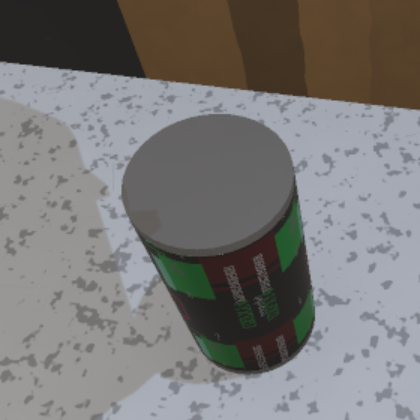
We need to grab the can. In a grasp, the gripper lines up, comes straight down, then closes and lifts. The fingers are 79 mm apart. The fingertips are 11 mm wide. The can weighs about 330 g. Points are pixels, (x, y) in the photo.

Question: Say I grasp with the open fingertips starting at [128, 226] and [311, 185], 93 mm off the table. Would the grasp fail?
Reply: No
